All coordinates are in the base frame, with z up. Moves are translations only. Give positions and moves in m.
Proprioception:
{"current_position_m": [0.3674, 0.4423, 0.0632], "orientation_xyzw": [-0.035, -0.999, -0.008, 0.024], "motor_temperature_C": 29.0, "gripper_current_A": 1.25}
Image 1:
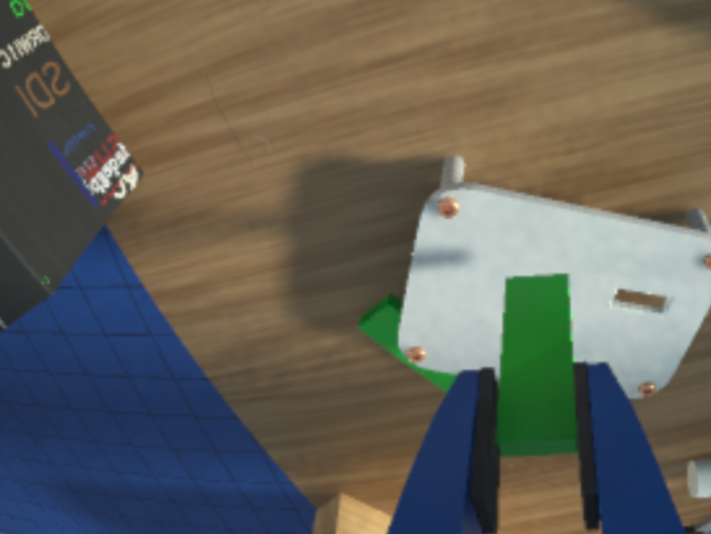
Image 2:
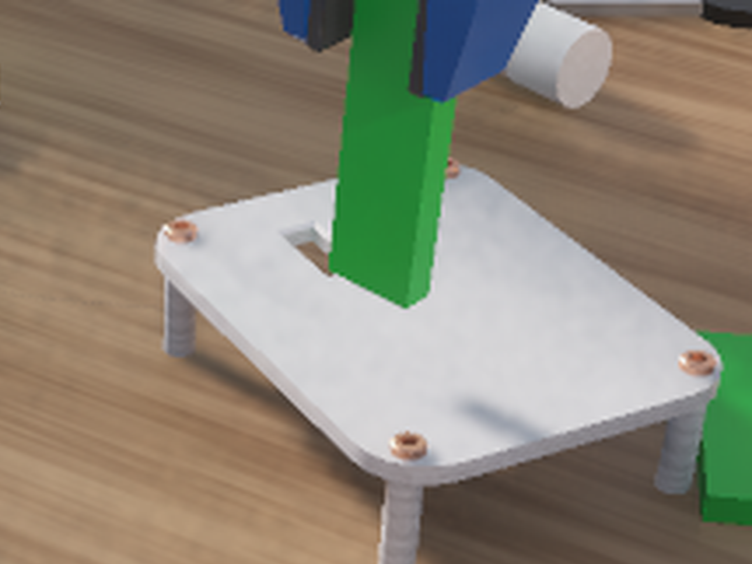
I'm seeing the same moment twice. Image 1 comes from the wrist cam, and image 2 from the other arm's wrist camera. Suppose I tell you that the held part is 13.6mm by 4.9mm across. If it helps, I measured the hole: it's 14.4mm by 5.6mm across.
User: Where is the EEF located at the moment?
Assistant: [0.3674, 0.4423, 0.0632]
